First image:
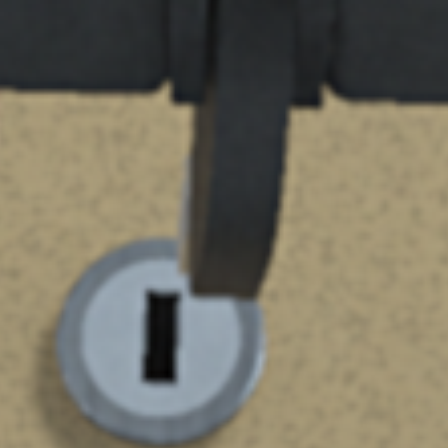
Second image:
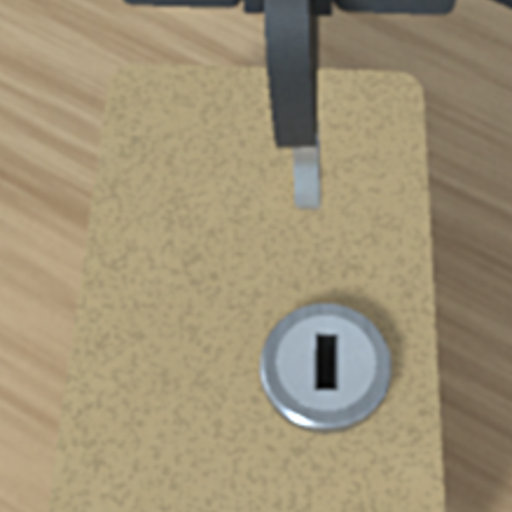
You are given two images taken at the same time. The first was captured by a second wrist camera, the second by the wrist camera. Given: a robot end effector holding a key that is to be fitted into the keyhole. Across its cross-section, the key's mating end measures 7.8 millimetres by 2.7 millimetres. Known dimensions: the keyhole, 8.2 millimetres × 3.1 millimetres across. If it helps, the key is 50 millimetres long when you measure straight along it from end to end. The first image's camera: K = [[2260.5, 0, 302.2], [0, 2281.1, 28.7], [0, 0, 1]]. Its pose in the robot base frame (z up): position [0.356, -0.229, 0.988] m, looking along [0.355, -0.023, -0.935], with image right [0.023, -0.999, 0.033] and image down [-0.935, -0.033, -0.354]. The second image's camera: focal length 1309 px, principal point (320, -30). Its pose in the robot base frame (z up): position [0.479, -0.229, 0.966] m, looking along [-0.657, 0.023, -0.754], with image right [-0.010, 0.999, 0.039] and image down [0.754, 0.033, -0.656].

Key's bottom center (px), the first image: (197, 232)
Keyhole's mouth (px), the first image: (161, 337)
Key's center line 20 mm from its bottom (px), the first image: (216, 145)
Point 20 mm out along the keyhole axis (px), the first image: (154, 278)
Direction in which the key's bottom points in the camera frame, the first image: [-0.11, 0.35, 0.93]
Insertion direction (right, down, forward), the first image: [-0.03, 0.35, 0.93]
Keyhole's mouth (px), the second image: (326, 361)
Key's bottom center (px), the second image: (309, 201)
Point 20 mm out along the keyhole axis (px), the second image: (332, 293)
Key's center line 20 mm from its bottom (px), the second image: (302, 101)
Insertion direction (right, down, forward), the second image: [-0.04, 0.66, 0.75]
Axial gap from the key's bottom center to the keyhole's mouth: 39.6 mm
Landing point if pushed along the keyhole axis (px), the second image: (300, 349)
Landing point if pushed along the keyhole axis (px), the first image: (201, 357)
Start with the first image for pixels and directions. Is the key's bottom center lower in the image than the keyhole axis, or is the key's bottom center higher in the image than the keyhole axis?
Lower
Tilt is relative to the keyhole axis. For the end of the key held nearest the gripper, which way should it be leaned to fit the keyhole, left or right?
left
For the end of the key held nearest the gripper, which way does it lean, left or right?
right
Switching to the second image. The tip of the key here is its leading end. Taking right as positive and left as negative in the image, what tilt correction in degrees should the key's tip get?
-4°
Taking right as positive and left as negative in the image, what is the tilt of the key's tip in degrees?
4°
